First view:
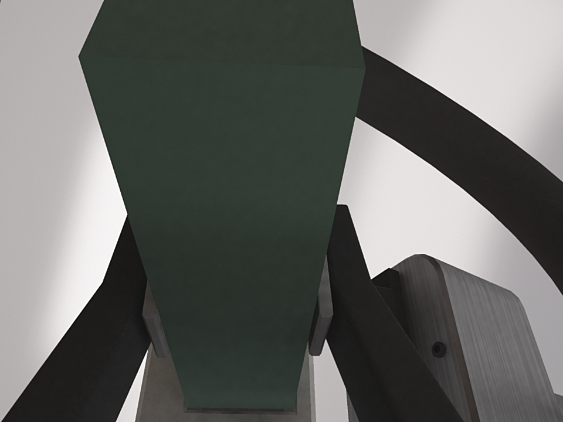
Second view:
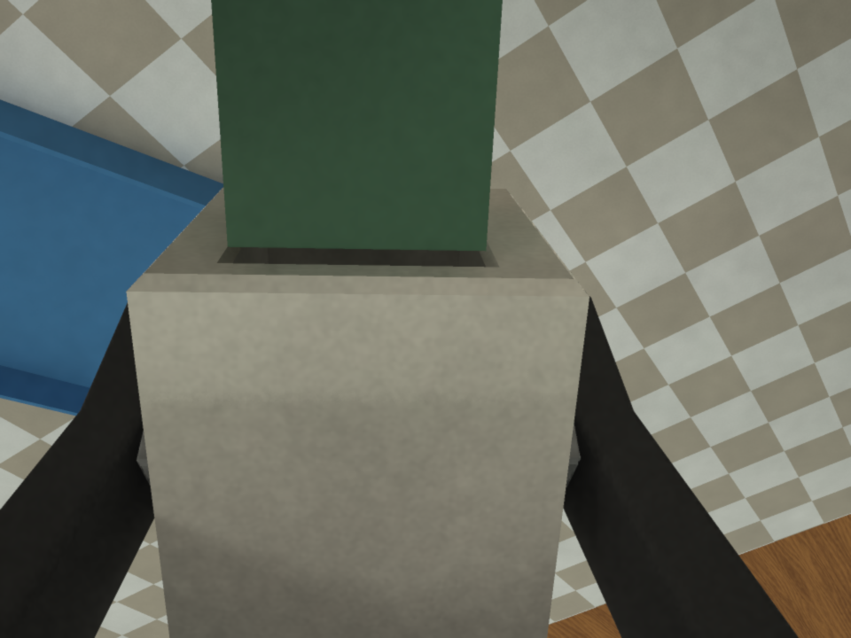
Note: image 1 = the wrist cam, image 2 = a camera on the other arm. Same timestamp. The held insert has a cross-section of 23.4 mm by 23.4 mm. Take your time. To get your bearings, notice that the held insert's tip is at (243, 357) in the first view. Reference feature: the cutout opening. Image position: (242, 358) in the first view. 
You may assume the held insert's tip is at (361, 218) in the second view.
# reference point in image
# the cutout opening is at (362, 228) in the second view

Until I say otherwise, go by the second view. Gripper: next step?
It's lined up and straight, so guide it straight in.
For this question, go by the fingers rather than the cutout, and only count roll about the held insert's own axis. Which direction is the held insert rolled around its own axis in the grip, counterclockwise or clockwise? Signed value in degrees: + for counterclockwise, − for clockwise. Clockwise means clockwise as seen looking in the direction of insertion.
-2
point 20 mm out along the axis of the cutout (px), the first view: (242, 319)
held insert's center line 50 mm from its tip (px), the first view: (239, 229)
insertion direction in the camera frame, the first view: [-0.06, 0.63, 0.77]
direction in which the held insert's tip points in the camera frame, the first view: [-0.05, 0.63, 0.77]
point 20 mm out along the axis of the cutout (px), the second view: (363, 26)
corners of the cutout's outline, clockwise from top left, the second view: (265, 200), (462, 204), (489, 264), (228, 260)
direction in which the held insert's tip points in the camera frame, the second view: [-0.03, 0.93, 0.37]
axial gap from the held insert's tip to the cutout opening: 1.1 mm
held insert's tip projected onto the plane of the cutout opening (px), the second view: (361, 228)
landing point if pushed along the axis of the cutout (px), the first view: (243, 359)
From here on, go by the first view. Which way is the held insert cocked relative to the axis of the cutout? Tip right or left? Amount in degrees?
0 degrees
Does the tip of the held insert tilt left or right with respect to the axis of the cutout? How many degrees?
0 degrees
